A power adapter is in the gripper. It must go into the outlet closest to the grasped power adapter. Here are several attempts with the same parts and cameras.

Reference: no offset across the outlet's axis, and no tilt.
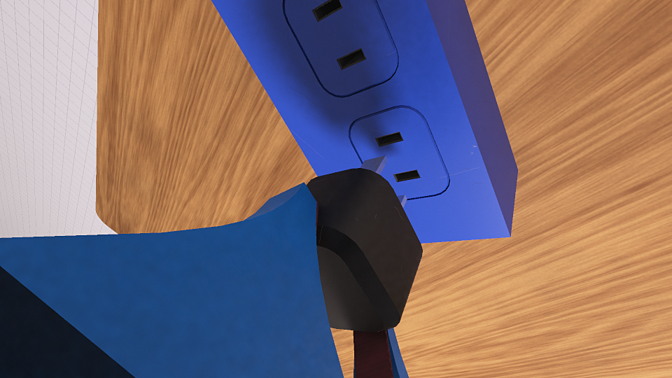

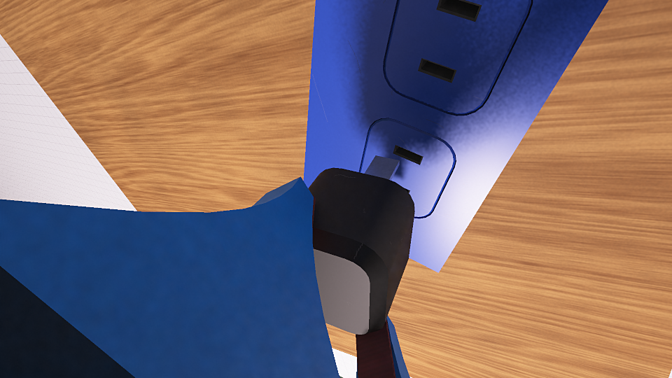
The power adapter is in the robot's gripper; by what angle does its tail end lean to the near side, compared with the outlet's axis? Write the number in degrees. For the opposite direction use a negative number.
4
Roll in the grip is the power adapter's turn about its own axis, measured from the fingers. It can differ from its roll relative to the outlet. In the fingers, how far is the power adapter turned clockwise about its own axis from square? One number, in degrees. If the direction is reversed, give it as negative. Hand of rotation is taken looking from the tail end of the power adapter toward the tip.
28
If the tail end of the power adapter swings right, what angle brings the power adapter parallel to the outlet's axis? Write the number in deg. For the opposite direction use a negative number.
-3
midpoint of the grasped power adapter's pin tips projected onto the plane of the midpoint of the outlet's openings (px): (393, 169)

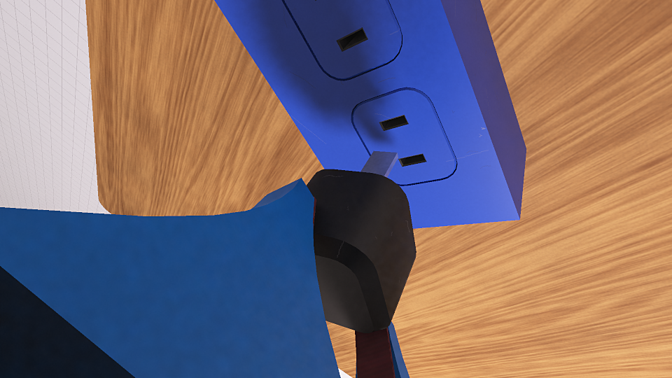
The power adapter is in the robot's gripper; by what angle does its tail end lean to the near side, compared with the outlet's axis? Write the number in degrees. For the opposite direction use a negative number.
-1
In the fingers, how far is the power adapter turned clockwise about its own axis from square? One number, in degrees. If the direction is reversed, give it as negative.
17
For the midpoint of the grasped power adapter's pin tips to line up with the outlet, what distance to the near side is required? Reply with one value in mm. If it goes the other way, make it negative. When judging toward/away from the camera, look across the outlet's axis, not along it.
2.3
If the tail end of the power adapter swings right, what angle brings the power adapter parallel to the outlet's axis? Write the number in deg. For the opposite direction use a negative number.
2
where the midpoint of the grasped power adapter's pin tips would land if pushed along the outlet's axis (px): (401, 148)

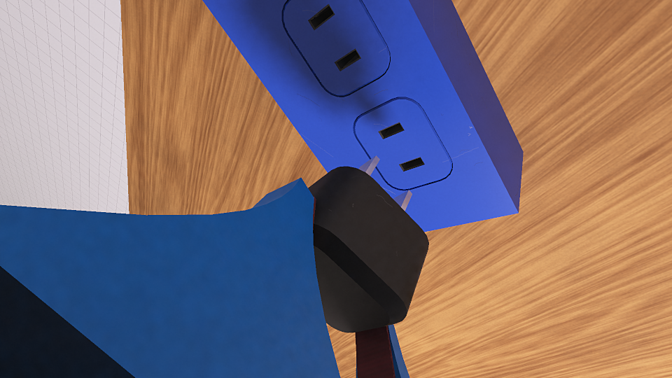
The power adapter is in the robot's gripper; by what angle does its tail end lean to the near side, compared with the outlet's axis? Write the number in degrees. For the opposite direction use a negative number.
0
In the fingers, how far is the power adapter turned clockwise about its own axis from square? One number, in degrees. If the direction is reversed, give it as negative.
-19
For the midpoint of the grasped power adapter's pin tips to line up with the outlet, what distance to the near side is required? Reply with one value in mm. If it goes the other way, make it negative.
-1.6
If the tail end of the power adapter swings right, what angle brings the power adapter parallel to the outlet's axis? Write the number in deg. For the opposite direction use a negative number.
1
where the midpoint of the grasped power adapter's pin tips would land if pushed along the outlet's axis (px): (404, 144)

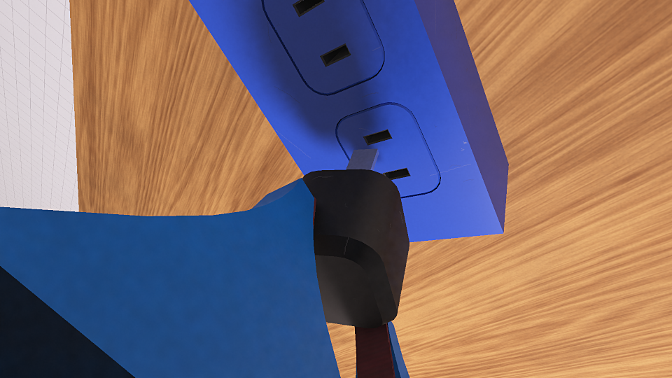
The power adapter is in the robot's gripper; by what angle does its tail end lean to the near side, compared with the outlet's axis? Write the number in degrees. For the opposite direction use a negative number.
-1
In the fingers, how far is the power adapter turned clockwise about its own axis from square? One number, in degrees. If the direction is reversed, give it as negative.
16
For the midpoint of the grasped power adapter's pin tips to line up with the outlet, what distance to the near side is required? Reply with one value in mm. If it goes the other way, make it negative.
0.8
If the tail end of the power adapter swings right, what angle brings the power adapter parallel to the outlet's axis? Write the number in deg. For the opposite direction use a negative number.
-6
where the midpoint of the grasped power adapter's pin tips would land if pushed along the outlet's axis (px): (379, 155)
